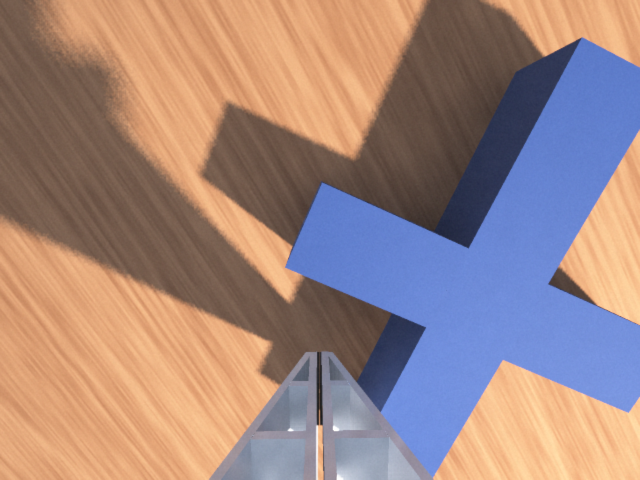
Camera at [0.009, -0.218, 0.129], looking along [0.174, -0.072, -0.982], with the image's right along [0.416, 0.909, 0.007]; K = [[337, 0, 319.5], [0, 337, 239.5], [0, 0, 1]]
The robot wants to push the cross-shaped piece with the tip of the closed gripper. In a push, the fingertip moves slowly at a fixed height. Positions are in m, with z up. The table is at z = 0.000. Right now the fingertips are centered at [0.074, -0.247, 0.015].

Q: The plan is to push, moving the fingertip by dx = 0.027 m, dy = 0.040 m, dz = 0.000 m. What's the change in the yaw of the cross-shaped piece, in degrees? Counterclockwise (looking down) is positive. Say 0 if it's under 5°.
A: 25

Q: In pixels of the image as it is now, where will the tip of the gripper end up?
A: [444, 388]

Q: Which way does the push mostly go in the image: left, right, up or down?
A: right

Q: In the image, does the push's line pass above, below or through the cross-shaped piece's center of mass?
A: Below it
